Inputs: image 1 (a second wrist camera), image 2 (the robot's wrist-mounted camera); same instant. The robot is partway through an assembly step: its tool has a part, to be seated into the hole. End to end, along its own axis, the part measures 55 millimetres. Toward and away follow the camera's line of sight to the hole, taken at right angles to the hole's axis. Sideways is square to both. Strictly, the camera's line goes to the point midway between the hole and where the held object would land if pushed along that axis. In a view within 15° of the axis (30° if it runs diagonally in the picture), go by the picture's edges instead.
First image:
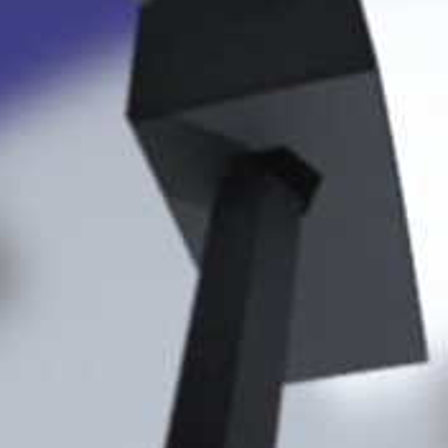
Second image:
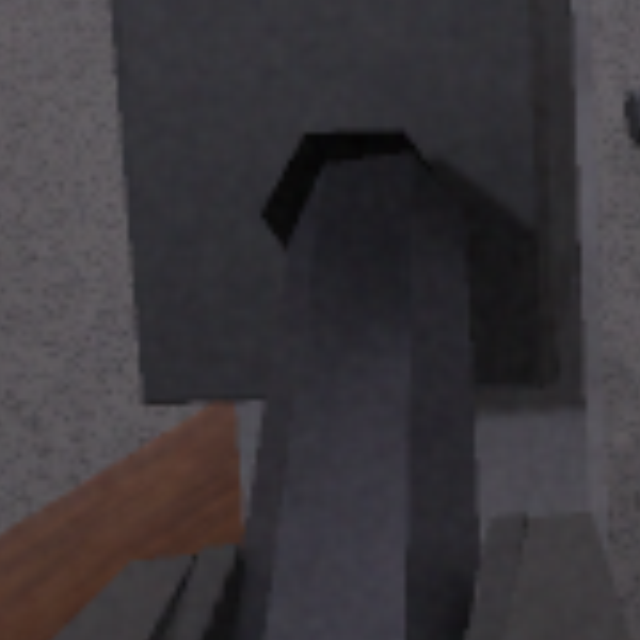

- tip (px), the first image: [255, 204]
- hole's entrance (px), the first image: [268, 186]
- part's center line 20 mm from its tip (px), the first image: [236, 333]
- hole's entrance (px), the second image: [358, 211]
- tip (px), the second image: [378, 224]
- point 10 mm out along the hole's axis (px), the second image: [333, 270]
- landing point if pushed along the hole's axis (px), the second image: [383, 209]
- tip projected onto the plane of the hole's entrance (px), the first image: [255, 190]

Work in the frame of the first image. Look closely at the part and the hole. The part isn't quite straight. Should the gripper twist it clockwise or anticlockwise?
clockwise

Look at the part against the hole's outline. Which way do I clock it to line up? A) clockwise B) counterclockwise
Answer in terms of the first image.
A

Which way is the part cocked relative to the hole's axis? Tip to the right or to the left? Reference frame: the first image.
right

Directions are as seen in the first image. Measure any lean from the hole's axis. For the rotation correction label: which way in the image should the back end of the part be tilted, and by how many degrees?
Right, 8°

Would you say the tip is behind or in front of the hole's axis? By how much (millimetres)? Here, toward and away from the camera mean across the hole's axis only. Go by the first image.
0 mm

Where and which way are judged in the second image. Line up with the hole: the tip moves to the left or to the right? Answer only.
left

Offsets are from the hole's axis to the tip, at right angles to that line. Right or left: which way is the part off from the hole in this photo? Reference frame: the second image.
It's off to the right.
